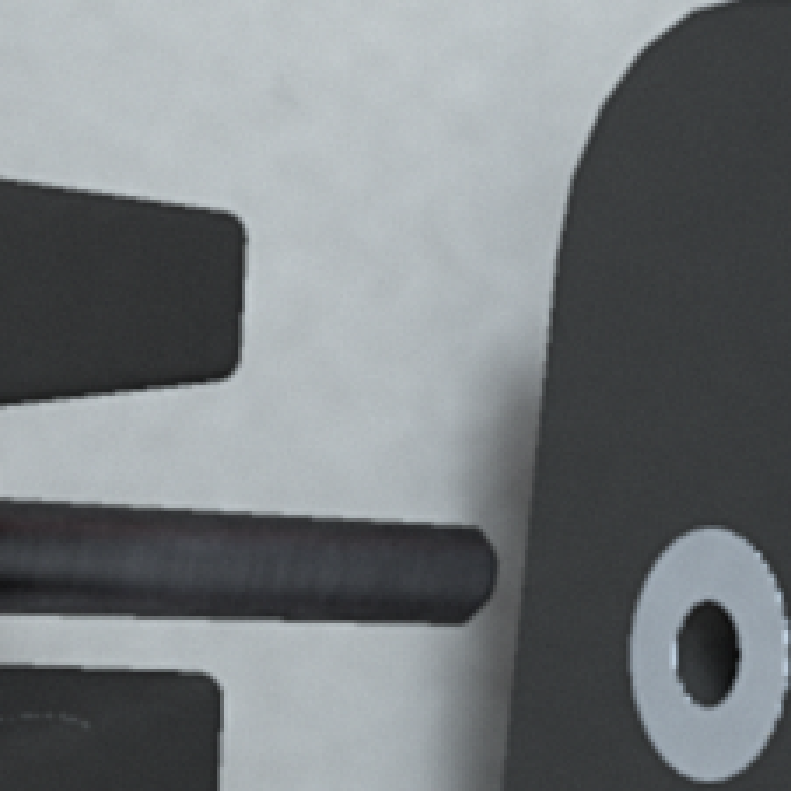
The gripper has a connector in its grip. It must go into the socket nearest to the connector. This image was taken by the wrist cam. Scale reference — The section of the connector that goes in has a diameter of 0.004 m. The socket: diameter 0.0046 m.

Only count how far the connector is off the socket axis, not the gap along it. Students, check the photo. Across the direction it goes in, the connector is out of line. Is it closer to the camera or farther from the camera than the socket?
Farther

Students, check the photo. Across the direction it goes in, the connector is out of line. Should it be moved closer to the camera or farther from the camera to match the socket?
Closer

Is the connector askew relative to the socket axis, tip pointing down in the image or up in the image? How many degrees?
Down, 6.3°

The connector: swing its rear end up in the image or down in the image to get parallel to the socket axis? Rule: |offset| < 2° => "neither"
Down

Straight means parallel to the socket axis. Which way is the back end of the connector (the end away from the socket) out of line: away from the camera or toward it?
Away from the camera

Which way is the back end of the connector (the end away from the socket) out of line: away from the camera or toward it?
Away from the camera
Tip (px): (480, 575)
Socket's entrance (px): (708, 653)
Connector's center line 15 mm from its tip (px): (46, 558)
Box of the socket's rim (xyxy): [674, 598, 742, 708]
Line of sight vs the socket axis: 54.8°

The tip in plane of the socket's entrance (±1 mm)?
No
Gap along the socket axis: 9.2 mm
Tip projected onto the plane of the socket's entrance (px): (685, 562)
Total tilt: 7.8°
